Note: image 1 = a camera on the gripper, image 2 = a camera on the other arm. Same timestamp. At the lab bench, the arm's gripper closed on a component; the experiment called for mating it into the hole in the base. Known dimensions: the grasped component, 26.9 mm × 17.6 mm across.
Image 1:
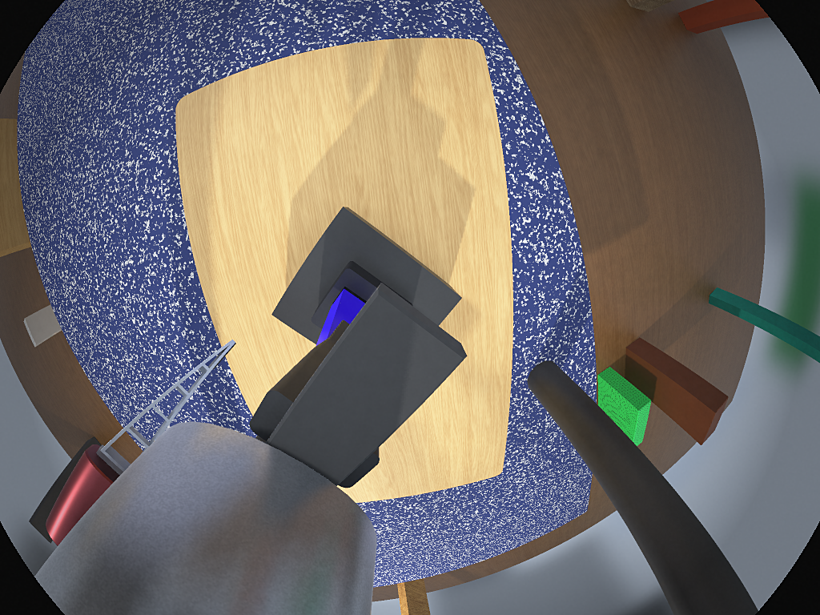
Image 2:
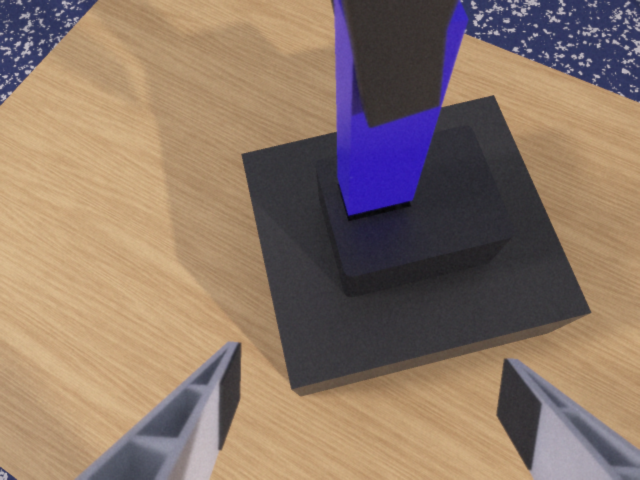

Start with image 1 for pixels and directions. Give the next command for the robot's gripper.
It's lined up and straight, so slide it straight in.
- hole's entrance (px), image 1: (352, 304)
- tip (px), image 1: (351, 307)
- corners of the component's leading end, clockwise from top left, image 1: (343, 288), (372, 308), (359, 325), (331, 306)
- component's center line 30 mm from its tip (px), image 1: (348, 322)
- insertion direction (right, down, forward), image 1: [-0.12, -0.33, 0.94]
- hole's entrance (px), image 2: (374, 195)
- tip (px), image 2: (374, 188)
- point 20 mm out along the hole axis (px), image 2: (376, 172)
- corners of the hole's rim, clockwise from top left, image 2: (337, 184), (398, 169), (411, 206), (348, 221)
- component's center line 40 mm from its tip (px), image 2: (381, 135)
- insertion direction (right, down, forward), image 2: [0.04, 0.36, 0.93]
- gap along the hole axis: 6.2 mm
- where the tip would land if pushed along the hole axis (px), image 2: (373, 195)
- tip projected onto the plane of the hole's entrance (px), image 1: (352, 304)
